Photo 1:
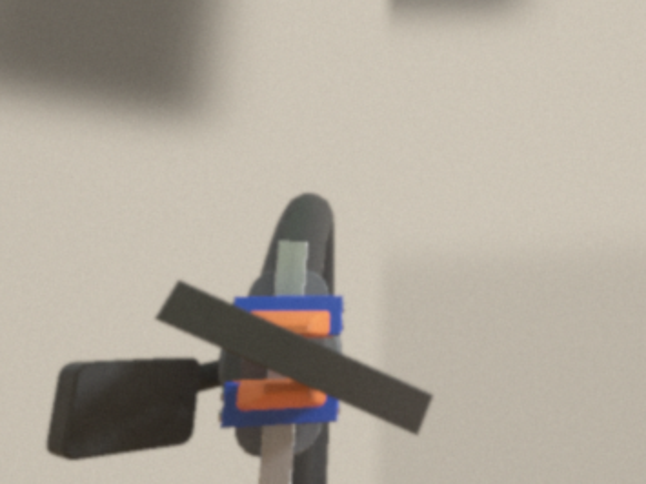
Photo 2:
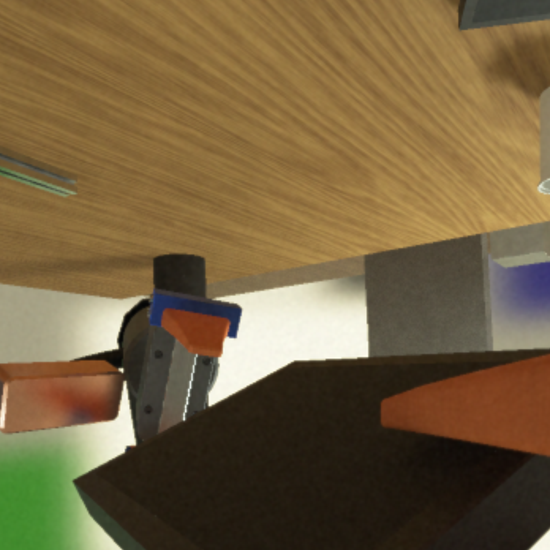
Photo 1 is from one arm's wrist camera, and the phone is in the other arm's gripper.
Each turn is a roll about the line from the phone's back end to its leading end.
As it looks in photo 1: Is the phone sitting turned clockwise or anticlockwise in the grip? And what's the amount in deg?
Clockwise, 24 degrees
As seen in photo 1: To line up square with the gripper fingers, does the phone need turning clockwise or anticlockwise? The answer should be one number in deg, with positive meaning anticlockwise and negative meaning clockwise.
+24
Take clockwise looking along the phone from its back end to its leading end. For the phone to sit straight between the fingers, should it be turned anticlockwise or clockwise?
Clockwise
